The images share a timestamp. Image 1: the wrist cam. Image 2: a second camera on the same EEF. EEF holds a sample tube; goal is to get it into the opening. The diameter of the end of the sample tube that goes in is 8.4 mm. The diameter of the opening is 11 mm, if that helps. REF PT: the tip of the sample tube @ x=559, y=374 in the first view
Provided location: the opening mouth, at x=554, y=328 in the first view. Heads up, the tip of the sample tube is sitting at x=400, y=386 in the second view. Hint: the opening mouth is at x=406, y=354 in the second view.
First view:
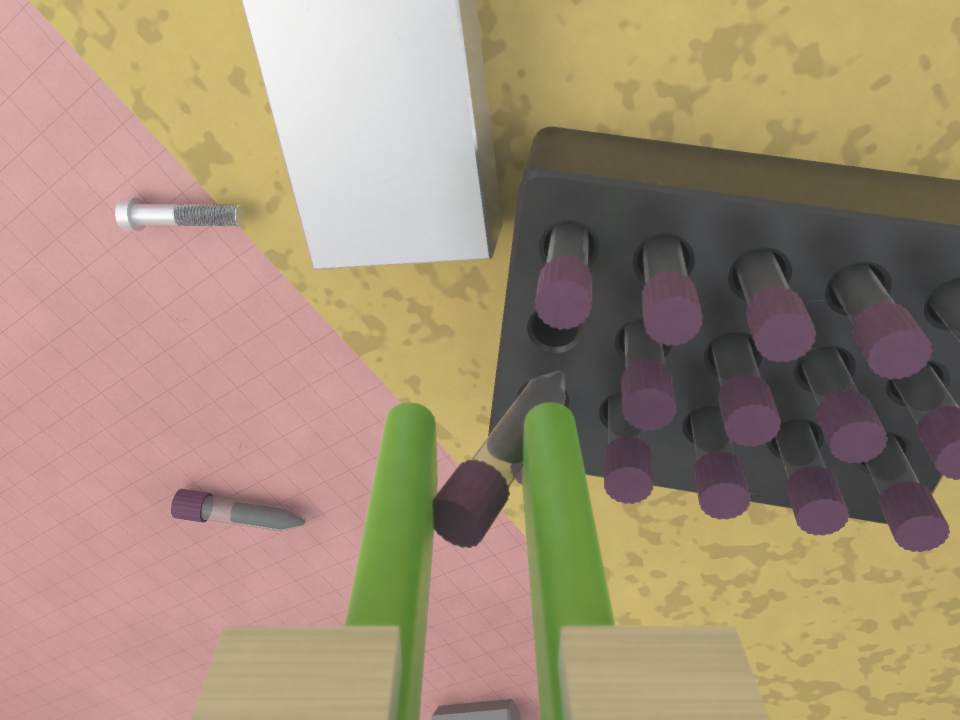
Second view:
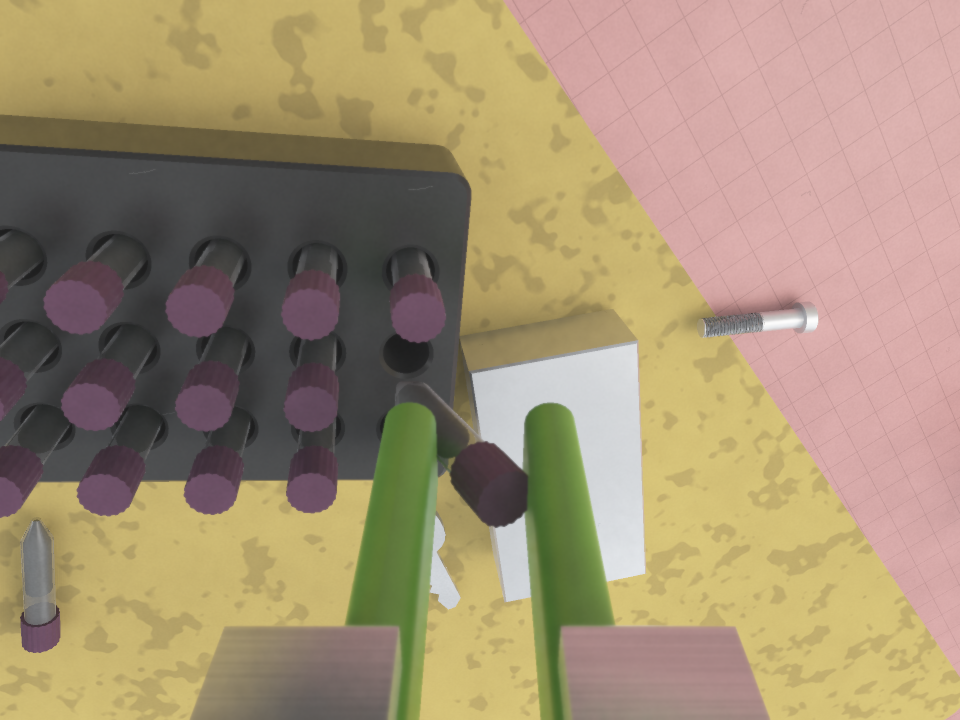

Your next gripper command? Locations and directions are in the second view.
Tilt the sample tube's back end 19° left, pivoting on its leading end. Move the sample tube 2.0 mm right and 1.1 mm away from the camera. Then push it straight in.
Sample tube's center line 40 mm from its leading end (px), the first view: x=473, y=496
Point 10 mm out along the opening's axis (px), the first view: x=552, y=351
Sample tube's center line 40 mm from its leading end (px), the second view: x=486, y=478
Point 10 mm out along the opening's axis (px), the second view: x=408, y=373
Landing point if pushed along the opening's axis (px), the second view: x=397, y=351
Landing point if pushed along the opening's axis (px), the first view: x=563, y=333
